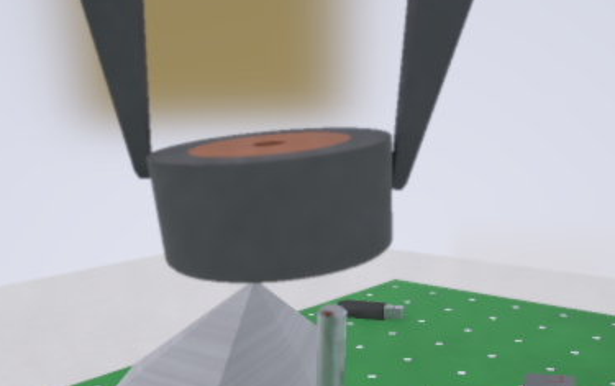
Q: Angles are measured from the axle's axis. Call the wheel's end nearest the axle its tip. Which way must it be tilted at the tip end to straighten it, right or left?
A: left
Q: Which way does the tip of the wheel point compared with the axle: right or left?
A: Right
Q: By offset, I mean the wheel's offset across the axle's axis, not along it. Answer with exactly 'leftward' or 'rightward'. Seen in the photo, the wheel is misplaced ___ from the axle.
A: leftward
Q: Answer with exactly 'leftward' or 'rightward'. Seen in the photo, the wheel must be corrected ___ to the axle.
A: rightward
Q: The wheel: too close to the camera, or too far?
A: Too far
